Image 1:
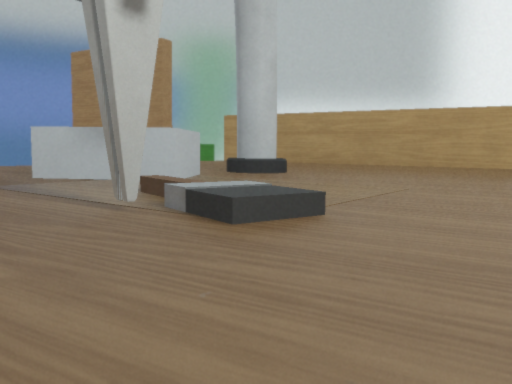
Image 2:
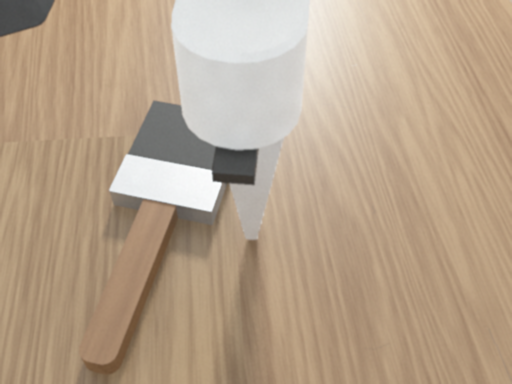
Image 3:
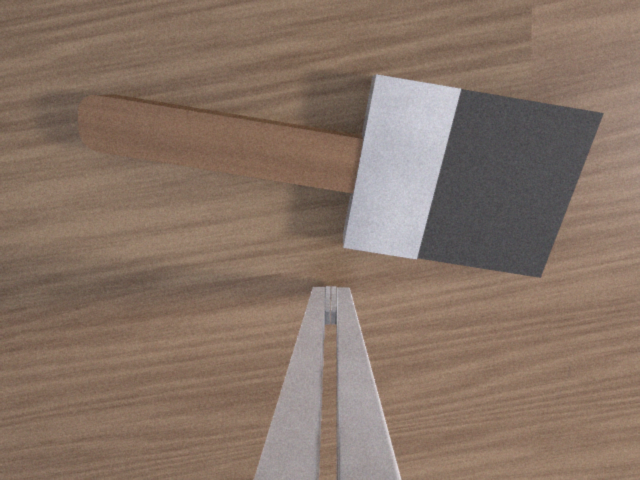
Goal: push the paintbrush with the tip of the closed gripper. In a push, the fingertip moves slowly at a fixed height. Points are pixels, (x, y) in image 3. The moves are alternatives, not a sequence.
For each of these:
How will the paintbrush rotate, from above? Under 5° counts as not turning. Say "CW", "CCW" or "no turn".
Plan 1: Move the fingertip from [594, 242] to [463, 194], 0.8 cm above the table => no turn
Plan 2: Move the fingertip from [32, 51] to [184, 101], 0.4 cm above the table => no turn
